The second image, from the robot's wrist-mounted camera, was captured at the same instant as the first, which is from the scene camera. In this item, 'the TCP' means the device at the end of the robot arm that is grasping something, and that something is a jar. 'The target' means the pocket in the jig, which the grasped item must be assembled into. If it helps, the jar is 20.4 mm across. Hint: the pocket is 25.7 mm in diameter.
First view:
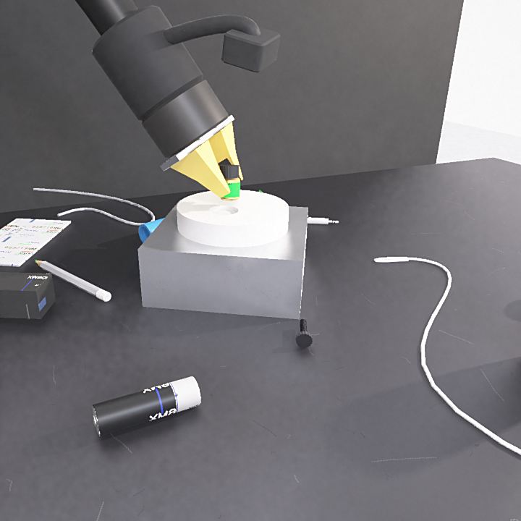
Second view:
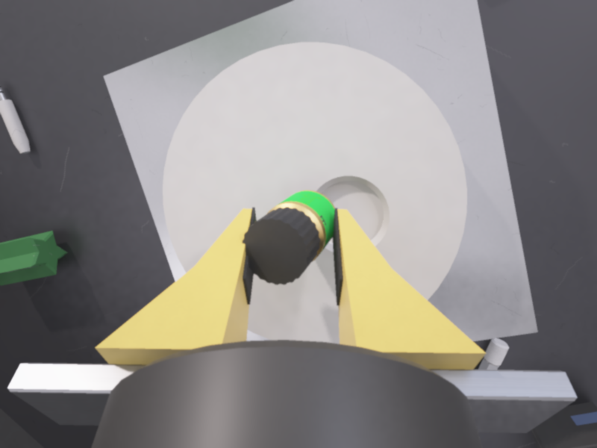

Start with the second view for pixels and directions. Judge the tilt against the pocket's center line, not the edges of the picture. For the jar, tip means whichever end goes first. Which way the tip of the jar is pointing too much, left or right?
It points too much to the right.
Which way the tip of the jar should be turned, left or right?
It should be turned to the left.
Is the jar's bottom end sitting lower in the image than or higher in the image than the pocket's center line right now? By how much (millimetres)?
Higher, 0.8 mm
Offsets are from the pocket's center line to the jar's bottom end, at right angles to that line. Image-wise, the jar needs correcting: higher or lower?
Lower
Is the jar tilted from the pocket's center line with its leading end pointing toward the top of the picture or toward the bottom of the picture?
Up
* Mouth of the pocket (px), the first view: [223, 210]
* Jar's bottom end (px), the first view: [229, 199]
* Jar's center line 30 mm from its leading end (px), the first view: [229, 169]
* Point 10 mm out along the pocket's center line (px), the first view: [223, 200]
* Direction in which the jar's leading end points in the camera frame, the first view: [0.00, 0.96, 0.26]
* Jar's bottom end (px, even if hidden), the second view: [311, 217]
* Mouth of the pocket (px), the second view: [347, 216]
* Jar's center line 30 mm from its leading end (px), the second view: [279, 247]
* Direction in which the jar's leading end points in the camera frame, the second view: [0.33, -0.30, 0.89]
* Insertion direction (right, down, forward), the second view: [0.20, -0.22, 0.95]
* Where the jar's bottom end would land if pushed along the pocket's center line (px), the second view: [314, 213]
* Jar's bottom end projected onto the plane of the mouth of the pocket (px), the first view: [229, 206]
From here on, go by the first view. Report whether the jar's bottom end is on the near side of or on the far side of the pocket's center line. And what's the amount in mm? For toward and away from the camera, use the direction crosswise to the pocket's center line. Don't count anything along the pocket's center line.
Far side, 10.7 mm
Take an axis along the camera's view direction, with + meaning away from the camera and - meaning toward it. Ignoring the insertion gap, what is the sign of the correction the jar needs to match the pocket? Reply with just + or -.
-
